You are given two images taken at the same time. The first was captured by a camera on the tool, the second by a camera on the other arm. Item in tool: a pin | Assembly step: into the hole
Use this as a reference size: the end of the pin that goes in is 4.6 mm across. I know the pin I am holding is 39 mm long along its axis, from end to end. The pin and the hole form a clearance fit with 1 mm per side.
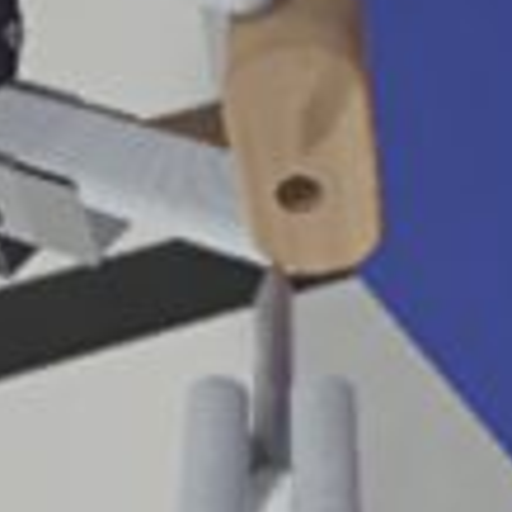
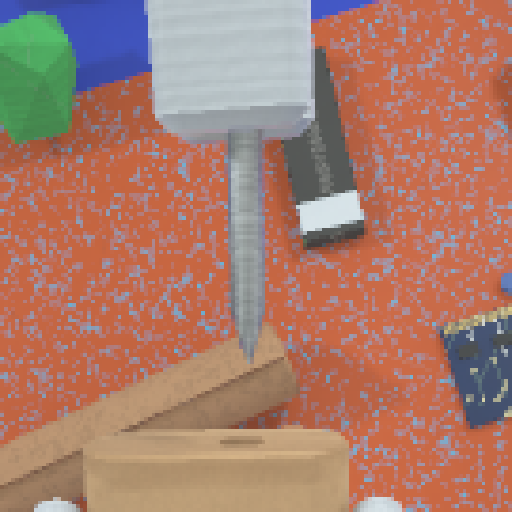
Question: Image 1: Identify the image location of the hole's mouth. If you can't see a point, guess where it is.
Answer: (299, 194)

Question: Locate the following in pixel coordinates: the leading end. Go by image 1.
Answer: (276, 259)

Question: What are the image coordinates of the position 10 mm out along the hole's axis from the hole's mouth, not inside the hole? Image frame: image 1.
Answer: (299, 244)

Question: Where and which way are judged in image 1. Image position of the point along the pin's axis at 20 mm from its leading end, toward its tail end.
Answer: (273, 372)

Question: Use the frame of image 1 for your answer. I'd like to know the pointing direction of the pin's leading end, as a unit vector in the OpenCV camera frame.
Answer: [0.02, -0.78, 0.63]

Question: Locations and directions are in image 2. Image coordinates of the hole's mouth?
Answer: (241, 441)

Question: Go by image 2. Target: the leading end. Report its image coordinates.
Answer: (249, 363)

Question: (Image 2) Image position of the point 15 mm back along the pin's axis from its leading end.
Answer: (246, 244)

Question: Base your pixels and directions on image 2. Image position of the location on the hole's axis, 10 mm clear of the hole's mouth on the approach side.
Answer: (239, 368)

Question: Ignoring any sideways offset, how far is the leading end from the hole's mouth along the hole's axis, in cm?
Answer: 1.10 cm

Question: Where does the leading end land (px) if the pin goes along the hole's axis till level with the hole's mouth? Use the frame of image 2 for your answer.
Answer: (250, 446)

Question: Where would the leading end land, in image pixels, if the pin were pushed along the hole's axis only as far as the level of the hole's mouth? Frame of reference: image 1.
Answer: (276, 204)

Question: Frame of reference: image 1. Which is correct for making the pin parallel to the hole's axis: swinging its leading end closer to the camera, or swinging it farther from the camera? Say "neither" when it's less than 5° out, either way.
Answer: neither

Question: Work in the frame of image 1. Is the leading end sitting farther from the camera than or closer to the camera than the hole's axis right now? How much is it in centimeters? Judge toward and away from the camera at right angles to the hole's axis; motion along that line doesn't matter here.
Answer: 0.17 cm farther

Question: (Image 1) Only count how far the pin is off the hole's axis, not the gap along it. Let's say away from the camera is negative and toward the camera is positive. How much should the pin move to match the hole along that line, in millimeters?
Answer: +1.7 mm

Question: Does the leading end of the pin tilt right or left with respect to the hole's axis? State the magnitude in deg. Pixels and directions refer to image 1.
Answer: 0°

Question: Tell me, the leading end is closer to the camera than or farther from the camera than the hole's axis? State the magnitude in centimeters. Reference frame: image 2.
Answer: 0.32 cm closer

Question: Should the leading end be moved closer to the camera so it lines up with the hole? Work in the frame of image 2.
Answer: No

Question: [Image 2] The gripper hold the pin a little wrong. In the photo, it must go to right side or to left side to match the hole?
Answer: Left side
